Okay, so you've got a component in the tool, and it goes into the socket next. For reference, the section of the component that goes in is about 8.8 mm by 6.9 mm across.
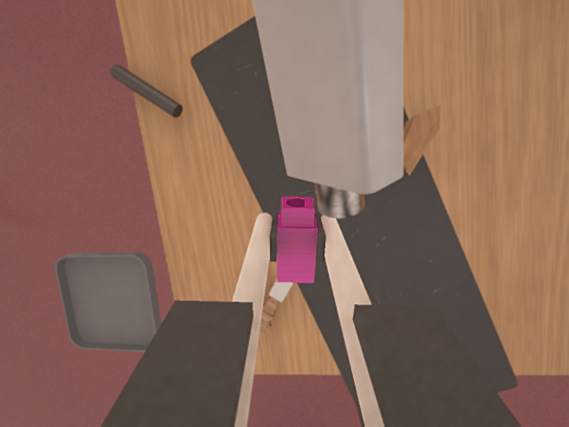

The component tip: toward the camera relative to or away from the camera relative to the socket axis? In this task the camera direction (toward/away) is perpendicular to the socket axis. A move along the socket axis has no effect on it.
Toward

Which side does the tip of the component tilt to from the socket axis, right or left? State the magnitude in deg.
11.6 degrees right

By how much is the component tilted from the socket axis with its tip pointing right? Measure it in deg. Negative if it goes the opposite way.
11.6

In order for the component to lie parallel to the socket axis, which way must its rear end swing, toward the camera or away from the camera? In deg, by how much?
2.3 degrees away

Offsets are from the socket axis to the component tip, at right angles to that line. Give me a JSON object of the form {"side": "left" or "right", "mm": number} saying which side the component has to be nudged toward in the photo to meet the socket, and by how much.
{"side": "left", "mm": 11}

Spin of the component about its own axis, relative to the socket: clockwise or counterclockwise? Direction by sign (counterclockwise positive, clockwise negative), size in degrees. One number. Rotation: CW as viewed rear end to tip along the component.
36.1

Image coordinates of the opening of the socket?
(297, 202)

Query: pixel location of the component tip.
(341, 207)

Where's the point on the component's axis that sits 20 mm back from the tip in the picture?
(328, 95)

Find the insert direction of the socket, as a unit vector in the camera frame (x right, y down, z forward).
[-0.01, 0.90, 0.43]

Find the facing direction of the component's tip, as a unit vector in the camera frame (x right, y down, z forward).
[0.20, 0.88, 0.43]

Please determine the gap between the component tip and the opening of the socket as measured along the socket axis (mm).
20

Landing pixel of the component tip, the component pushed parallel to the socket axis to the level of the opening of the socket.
(332, 290)
